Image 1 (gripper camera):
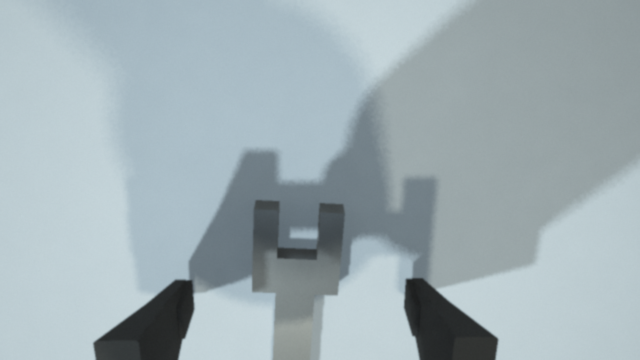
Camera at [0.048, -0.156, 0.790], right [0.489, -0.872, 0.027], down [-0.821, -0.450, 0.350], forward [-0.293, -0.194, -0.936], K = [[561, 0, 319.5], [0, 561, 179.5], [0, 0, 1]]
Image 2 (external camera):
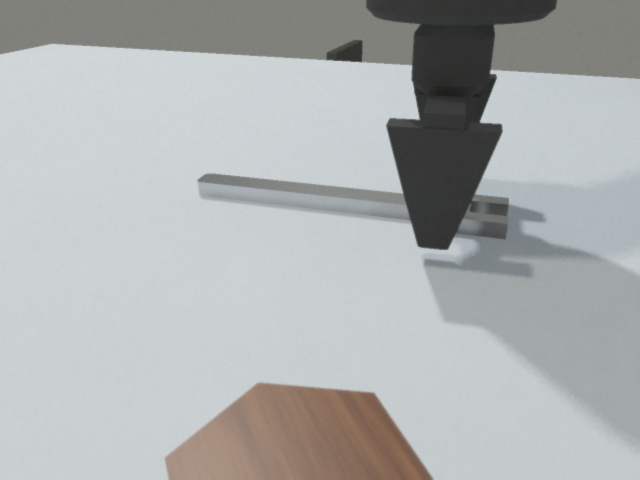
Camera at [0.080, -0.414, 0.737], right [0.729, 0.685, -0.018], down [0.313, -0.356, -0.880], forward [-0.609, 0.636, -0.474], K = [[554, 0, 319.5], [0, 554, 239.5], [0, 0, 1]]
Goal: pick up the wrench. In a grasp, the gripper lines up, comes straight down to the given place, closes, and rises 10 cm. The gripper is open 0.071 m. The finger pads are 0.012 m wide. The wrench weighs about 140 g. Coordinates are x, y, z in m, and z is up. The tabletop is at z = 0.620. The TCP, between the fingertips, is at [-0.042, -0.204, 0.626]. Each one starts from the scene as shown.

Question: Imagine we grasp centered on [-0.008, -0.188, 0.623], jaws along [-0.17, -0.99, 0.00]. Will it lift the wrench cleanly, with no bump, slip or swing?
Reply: No

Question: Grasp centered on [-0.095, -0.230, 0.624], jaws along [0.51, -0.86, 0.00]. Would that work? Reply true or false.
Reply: true

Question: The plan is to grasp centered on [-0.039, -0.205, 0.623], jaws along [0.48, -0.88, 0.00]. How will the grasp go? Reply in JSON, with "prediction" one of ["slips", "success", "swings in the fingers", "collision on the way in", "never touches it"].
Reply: {"prediction": "success"}

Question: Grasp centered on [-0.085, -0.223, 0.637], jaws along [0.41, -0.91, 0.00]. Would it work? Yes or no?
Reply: No

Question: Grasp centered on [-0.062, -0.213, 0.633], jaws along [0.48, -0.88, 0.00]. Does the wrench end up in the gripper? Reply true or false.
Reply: false

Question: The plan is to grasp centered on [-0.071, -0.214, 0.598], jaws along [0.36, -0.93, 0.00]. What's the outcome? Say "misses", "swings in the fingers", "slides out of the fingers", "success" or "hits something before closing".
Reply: hits something before closing
